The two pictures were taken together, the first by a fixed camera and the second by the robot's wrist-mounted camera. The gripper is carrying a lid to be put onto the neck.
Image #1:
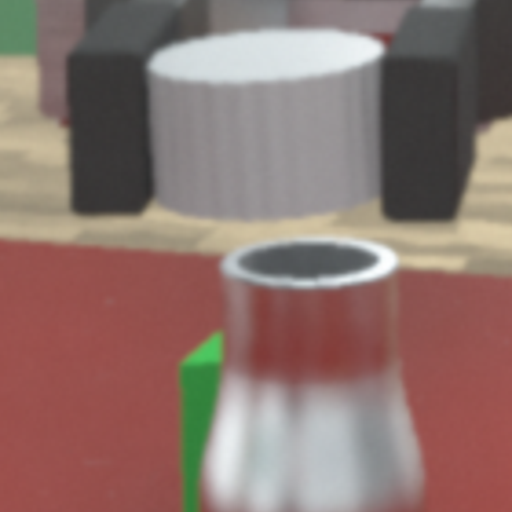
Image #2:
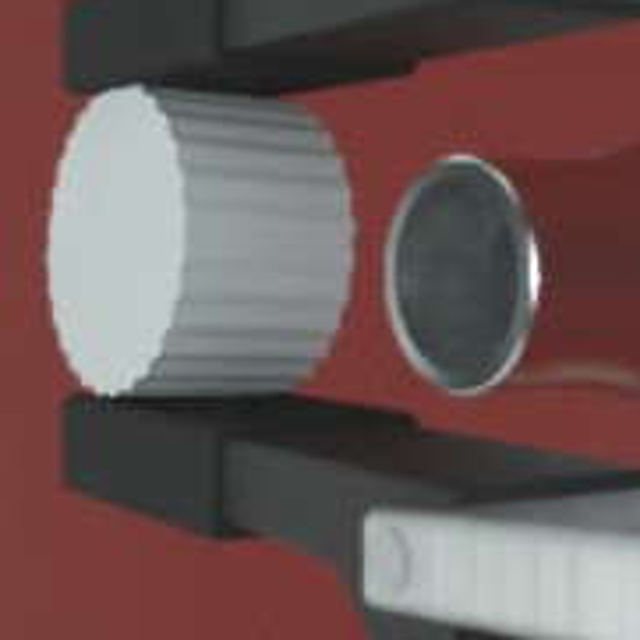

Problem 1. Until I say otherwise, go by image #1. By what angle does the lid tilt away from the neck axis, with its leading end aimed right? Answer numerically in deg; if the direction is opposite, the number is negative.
3
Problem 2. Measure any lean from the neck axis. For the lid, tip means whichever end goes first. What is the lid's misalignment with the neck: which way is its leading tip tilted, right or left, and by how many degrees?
Right, 3 degrees
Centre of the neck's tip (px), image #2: [453, 275]
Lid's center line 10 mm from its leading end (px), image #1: [269, 116]
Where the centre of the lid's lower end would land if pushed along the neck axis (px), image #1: [275, 288]
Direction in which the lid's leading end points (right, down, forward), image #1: [0.04, 0.98, 0.21]
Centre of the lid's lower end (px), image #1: [274, 191]
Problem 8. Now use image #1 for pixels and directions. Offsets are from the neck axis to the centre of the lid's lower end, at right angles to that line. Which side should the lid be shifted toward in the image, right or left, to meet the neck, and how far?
Right, 4.5 mm
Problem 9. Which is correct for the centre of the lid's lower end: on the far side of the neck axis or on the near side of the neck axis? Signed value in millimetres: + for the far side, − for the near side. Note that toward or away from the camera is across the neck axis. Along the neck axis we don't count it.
-13.1
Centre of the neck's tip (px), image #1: [309, 260]
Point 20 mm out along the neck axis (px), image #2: [282, 277]
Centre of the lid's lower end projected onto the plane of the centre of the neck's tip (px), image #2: [373, 247]
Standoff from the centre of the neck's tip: 13.2 mm
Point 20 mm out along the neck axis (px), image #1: [307, 116]
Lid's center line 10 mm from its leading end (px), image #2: [184, 243]
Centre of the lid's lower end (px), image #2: [269, 248]
